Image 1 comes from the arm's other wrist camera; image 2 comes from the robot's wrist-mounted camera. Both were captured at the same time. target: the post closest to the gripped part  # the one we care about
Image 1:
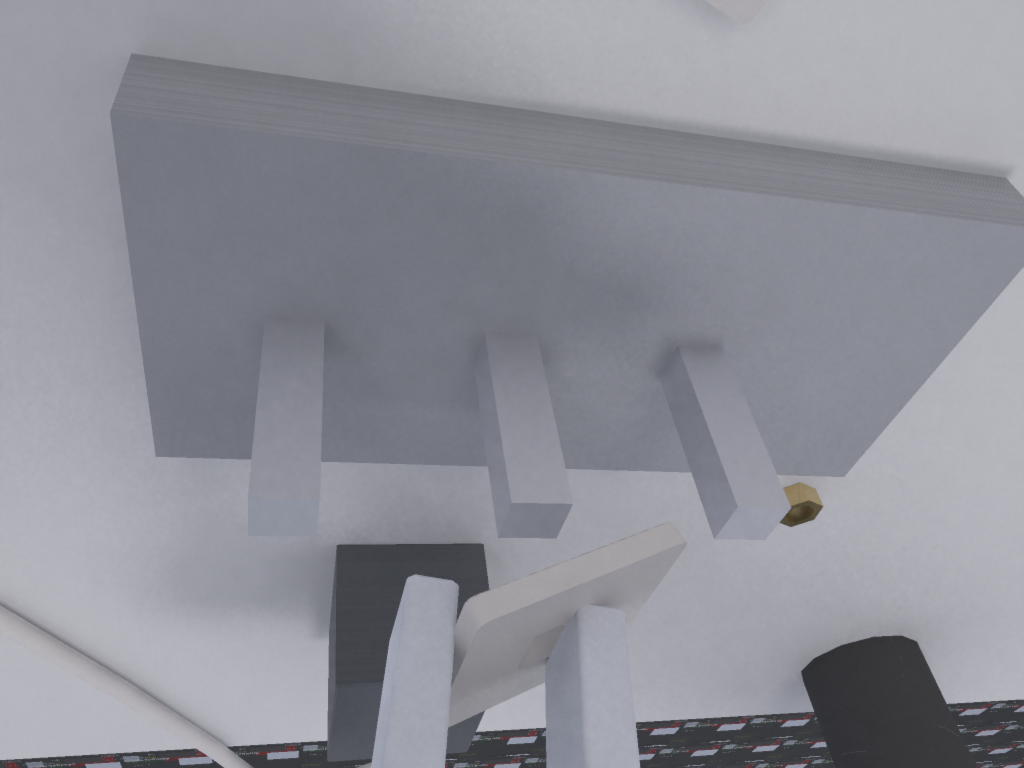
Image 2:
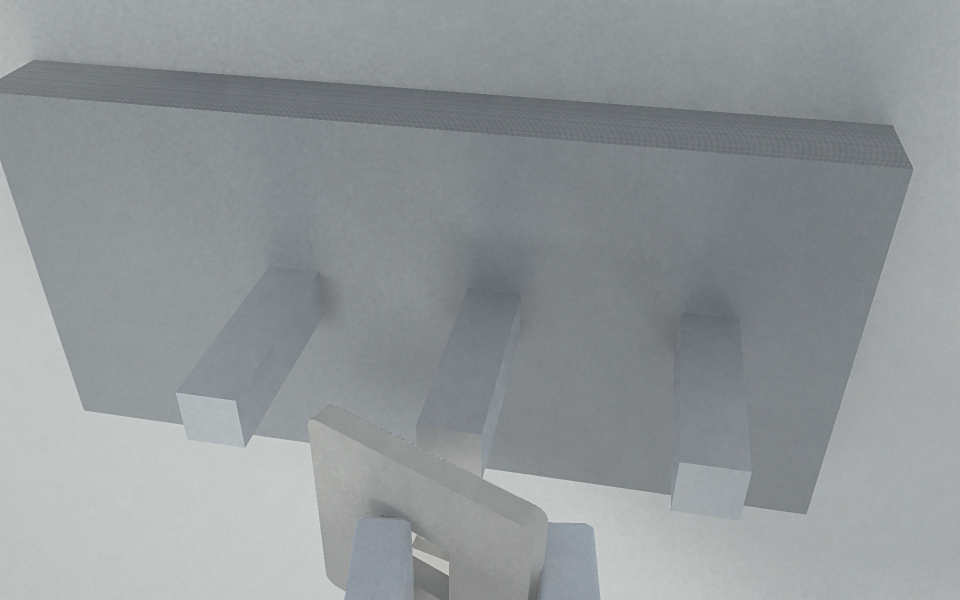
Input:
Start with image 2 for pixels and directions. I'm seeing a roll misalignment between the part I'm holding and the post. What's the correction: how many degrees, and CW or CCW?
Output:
2° CCW

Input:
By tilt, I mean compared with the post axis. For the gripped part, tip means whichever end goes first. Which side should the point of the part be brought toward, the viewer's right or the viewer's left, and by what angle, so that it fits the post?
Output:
The viewer's left, 21°

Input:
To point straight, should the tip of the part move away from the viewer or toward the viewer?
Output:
away

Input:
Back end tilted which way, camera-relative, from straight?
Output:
Away from the camera.

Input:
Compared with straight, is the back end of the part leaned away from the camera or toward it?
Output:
Away from the camera

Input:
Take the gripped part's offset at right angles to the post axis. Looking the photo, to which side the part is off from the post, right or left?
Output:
Right
